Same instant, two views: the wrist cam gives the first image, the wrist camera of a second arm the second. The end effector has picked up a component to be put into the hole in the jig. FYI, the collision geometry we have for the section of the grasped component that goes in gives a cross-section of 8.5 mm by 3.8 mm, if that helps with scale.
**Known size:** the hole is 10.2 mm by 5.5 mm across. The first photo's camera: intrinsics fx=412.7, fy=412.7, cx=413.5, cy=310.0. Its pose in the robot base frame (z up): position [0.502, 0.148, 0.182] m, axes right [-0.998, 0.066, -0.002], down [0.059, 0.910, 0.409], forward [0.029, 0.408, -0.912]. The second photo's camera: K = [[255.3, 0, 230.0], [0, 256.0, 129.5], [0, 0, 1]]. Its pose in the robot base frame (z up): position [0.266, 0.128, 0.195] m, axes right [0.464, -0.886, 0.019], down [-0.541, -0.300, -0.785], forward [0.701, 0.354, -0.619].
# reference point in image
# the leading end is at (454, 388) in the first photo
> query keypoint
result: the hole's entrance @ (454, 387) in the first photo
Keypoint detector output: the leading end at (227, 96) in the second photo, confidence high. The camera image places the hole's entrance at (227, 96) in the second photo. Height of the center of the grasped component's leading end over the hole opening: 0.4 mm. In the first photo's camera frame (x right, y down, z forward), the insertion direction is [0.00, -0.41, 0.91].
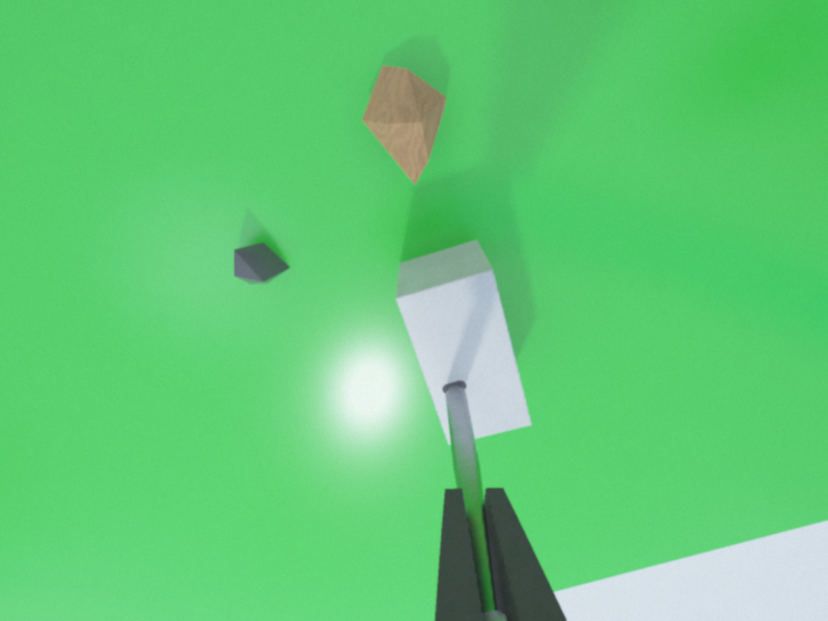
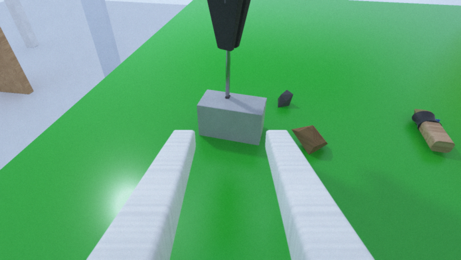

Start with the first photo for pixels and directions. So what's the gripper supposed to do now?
It's lined up and straight, so slide it straight in.
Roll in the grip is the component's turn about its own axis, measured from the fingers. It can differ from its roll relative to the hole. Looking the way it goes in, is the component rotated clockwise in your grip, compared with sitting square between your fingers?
No
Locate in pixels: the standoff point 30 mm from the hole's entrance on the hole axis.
(462, 438)
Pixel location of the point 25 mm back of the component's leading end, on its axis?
(461, 430)
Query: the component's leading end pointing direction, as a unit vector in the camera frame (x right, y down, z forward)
[0.00, -0.41, 0.91]
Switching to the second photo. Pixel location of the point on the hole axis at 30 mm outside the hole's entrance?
(228, 72)
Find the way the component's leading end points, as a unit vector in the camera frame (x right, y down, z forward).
[-0.02, 0.79, 0.62]
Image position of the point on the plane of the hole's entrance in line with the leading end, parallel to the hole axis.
(227, 96)
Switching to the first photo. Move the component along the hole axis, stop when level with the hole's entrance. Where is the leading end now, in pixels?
(454, 387)
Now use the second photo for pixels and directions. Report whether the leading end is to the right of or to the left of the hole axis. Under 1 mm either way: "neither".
neither
